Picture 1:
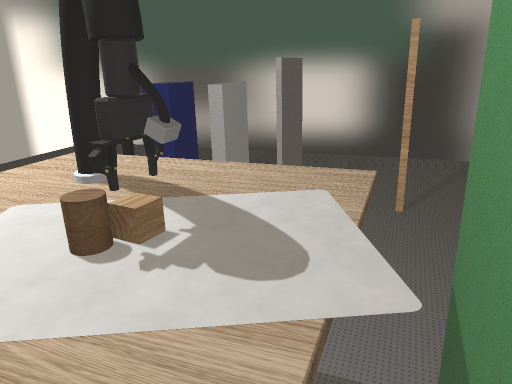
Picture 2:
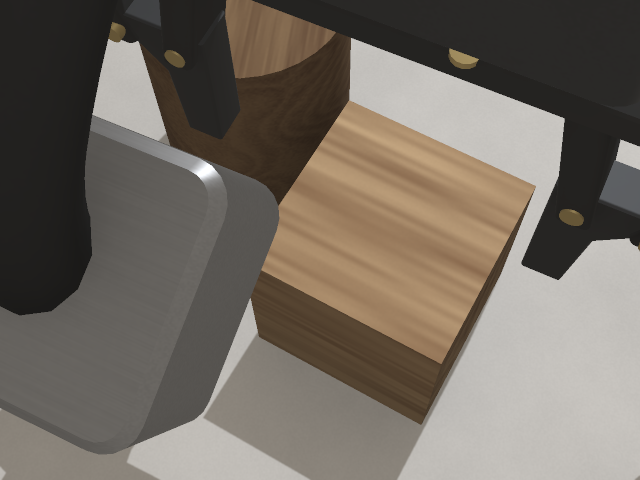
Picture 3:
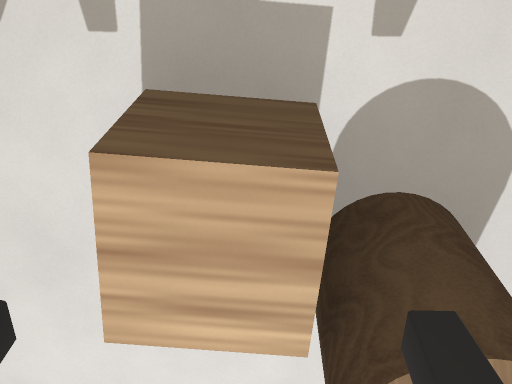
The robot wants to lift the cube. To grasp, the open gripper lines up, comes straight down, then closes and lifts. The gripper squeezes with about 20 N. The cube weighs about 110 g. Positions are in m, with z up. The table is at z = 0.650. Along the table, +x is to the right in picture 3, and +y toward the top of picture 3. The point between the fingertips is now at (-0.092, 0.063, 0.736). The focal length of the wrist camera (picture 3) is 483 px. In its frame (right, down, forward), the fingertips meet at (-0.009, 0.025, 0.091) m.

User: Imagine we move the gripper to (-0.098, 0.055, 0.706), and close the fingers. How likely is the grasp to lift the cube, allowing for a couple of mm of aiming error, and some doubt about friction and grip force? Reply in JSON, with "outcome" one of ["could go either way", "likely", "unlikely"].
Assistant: {"outcome": "unlikely"}

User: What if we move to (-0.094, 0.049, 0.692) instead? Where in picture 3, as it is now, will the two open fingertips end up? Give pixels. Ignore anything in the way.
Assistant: (88, 252) and (350, 258)

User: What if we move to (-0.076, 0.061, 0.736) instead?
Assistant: (96, 330) and (487, 340)
